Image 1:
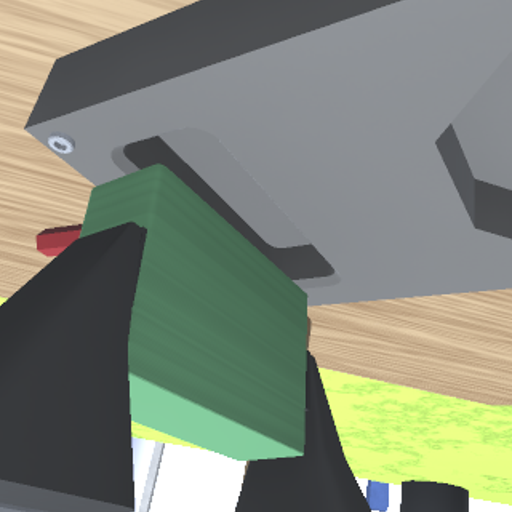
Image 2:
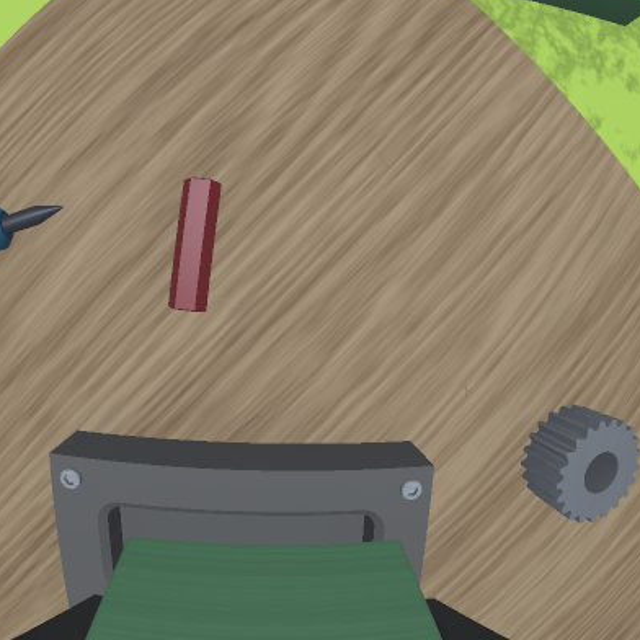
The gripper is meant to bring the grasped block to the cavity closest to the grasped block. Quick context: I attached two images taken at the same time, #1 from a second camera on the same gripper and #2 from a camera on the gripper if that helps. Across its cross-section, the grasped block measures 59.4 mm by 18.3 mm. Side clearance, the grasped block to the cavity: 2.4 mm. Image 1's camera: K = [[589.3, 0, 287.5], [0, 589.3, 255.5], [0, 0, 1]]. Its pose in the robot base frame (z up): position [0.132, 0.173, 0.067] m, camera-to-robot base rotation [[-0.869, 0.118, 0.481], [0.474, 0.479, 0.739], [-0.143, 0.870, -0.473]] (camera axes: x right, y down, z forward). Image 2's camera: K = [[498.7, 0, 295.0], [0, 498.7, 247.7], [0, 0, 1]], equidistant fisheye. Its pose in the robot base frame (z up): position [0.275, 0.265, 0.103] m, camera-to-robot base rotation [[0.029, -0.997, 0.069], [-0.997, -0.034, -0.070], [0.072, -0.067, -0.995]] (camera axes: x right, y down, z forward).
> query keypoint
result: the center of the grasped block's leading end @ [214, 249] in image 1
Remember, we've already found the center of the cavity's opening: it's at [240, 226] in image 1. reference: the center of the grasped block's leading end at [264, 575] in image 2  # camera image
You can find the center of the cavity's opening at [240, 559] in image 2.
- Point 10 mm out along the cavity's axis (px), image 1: [232, 262]
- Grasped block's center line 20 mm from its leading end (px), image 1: [204, 330]
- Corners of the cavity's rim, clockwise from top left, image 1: [112, 155], [200, 130], [338, 281], [266, 289]
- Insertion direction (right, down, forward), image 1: [0.14, -0.87, 0.47]
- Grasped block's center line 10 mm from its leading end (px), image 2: [264, 604]
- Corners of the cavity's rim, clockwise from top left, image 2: [104, 508], [377, 516], [370, 593], [112, 585]
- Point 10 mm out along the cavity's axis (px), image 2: [238, 582]
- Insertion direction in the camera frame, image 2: [-0.07, 0.07, 1.00]
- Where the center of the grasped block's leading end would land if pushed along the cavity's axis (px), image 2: [263, 554]
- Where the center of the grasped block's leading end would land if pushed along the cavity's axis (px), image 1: [222, 215]
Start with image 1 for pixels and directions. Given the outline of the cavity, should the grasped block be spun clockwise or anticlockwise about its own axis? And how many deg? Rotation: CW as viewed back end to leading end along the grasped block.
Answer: 1 deg clockwise
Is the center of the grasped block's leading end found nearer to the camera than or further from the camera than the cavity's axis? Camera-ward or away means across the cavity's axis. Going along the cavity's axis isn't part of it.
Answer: Nearer
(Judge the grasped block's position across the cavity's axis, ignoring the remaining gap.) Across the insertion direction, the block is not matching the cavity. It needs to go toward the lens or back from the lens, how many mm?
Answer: Back from the lens, 3 mm.
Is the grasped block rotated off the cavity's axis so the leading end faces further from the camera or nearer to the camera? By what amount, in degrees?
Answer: 4 deg further
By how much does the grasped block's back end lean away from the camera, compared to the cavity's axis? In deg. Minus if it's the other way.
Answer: -4
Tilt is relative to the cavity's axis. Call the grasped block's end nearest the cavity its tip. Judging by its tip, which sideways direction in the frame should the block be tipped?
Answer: Right
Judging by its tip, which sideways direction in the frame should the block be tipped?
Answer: Right
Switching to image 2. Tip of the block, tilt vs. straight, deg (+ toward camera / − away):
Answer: 7°
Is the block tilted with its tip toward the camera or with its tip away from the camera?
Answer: It's tilted 7° with its tip toward the camera.
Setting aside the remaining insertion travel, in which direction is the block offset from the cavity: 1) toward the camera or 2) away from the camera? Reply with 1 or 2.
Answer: 1
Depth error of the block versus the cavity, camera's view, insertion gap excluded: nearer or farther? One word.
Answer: nearer
